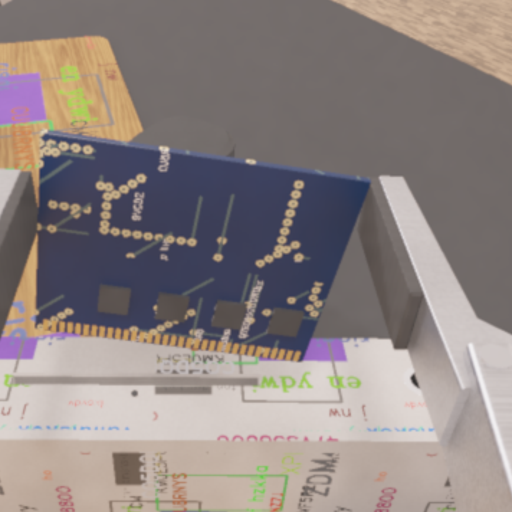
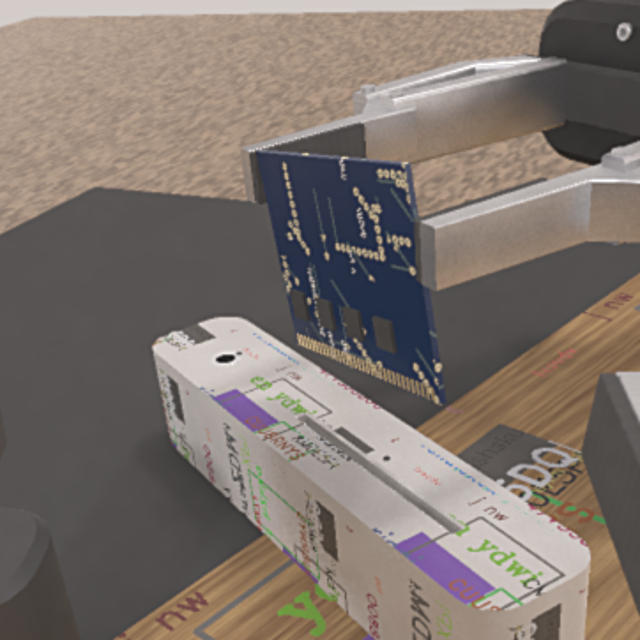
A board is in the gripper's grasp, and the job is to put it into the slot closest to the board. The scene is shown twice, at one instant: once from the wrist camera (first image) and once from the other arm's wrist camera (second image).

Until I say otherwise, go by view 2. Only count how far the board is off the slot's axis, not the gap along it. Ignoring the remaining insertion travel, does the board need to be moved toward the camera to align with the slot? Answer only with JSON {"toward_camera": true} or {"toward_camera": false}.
{"toward_camera": true}

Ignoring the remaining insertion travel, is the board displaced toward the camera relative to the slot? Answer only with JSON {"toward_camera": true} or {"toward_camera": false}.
{"toward_camera": false}

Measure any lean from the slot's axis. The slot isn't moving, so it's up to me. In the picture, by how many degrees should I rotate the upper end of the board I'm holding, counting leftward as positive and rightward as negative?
-6°

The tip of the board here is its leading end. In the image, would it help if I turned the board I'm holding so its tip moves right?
No

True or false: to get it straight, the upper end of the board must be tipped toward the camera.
True

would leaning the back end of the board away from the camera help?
no
